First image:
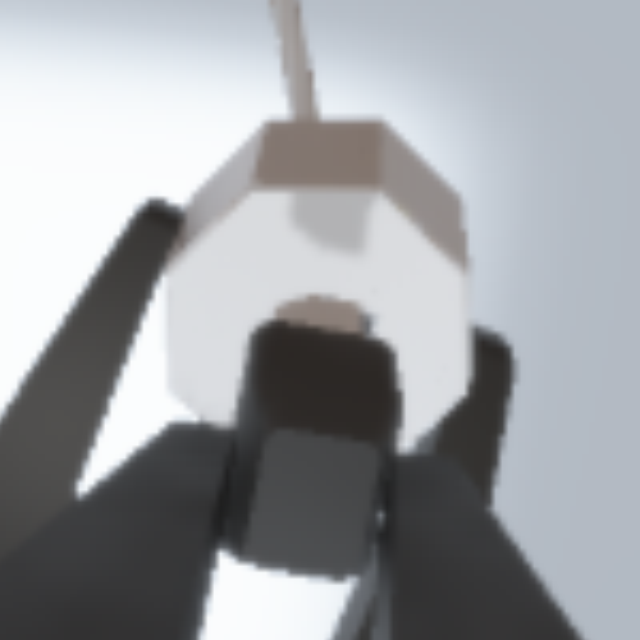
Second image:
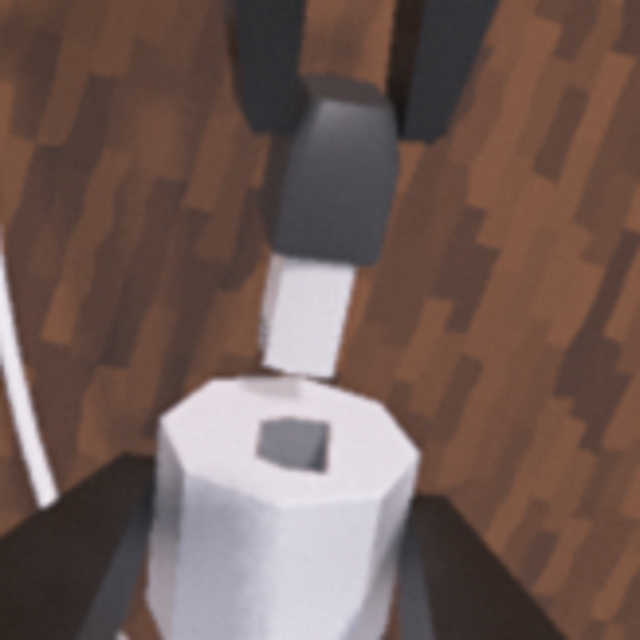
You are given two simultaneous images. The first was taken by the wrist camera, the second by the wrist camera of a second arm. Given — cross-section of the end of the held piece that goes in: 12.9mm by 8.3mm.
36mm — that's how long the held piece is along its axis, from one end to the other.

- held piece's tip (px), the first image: (306, 354)
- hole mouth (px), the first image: (312, 358)
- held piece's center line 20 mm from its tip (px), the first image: (309, 433)
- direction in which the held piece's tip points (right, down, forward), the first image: [-0.10, -0.34, 0.93]
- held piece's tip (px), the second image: (292, 352)
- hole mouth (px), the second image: (293, 443)
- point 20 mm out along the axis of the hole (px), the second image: (313, 305)
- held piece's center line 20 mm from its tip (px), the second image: (320, 210)
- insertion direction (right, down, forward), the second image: [-0.15, 0.88, 0.45]
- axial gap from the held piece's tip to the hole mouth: 11.2 mm
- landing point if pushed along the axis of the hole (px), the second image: (282, 426)
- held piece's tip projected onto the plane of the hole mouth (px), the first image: (310, 318)
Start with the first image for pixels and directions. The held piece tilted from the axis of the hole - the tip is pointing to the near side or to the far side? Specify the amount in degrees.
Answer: 1° to the near side
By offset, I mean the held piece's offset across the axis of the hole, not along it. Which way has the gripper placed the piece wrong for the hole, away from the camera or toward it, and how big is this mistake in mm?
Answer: Toward the camera, 4.4 mm.
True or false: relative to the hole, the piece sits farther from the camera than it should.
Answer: False
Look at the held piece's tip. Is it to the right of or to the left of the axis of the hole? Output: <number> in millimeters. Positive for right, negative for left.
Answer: -0.6
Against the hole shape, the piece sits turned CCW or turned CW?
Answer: CCW
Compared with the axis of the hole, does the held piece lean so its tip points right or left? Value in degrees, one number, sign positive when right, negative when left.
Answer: -3
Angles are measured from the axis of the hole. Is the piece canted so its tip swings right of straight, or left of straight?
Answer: Left
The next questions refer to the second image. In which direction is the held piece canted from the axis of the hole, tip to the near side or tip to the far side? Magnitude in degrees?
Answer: 0°
